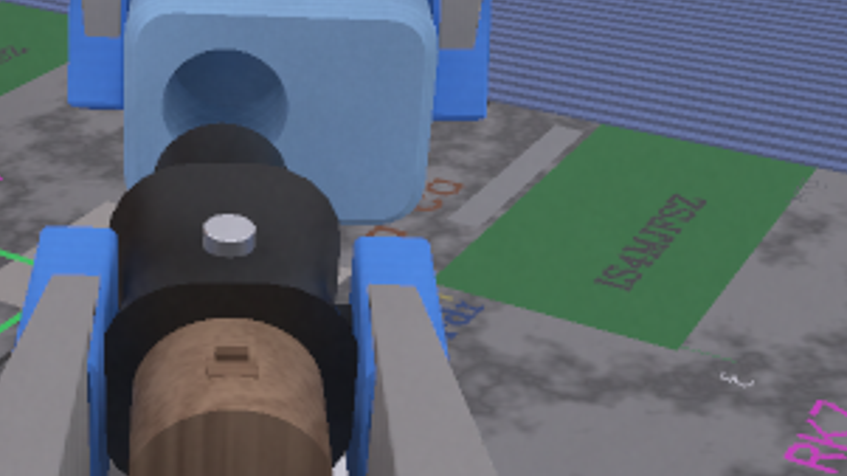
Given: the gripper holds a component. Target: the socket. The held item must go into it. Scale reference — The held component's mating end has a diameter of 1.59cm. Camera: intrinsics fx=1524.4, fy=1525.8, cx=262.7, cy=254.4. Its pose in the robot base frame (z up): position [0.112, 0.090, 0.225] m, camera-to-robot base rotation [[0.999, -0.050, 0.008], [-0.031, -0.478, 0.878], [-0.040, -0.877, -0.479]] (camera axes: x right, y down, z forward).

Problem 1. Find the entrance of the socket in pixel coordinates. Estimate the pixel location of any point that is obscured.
(225, 108)
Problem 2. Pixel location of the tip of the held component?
(220, 180)
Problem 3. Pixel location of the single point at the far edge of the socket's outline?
(222, 165)
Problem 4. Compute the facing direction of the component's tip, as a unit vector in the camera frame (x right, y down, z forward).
[-0.04, -0.54, 0.84]
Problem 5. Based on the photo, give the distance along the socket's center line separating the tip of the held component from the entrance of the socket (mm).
21
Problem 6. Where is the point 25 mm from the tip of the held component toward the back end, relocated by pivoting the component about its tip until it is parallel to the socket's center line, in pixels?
(214, 289)
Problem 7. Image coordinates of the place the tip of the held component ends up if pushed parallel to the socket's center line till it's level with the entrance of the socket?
(224, 109)
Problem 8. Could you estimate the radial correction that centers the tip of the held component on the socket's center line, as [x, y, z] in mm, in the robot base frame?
[0.1, 0.0, 0.1]
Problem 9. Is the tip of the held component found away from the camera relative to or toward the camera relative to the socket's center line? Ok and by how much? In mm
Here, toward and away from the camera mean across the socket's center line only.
0 mm
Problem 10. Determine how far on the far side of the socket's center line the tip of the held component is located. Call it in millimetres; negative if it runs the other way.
0
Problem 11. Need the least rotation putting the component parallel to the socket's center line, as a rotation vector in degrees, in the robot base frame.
[-4, 0, -2]
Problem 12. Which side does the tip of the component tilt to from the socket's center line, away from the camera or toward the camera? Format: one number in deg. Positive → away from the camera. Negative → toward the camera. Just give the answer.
-3
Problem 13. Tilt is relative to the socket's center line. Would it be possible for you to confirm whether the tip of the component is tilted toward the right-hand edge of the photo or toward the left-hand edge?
It is tilted toward the left-hand edge.
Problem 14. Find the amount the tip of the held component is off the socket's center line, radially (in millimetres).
0
